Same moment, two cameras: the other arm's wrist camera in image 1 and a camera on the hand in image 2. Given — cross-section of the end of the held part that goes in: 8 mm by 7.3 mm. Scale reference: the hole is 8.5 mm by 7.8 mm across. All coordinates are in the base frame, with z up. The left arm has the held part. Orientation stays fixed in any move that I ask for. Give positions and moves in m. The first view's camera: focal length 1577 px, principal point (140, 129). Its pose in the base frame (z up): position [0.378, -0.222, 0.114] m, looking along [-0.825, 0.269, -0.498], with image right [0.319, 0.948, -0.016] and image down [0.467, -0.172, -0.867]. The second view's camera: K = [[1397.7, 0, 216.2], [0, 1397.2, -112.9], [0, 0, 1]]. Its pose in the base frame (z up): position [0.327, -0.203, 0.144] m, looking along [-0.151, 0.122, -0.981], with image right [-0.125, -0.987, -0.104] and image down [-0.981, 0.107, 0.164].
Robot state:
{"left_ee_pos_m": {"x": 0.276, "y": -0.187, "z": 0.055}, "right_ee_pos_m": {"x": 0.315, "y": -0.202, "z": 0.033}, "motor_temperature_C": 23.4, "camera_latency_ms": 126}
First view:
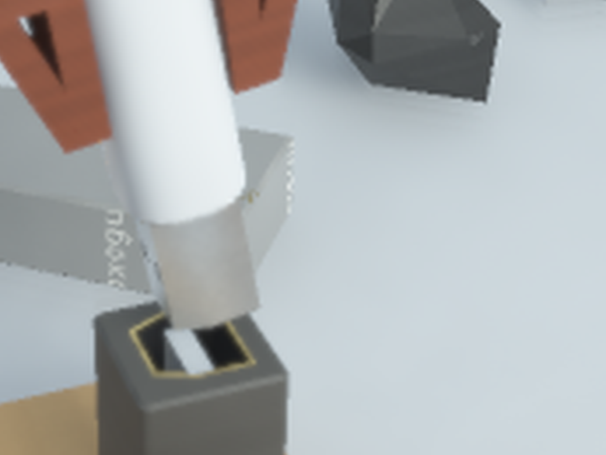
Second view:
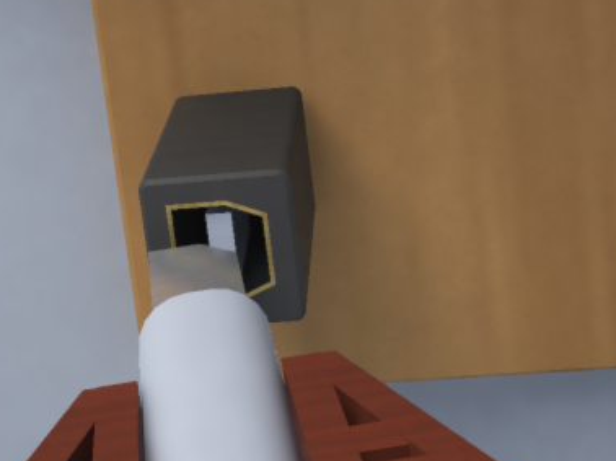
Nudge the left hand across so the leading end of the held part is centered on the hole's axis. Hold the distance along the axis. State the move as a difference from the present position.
{"x": 0.002, "y": -0.002, "z": 0.000}
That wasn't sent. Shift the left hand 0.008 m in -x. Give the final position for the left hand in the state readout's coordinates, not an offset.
{"x": 0.268, "y": -0.187, "z": 0.055}
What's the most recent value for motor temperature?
23.4 C
